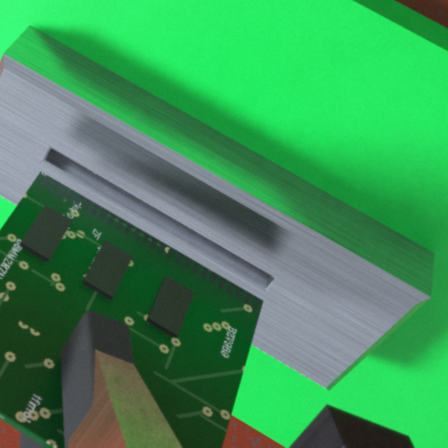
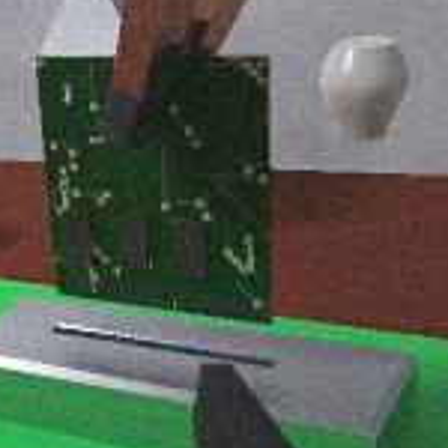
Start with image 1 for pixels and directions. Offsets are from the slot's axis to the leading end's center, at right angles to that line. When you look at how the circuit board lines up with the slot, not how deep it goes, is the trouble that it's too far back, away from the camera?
No
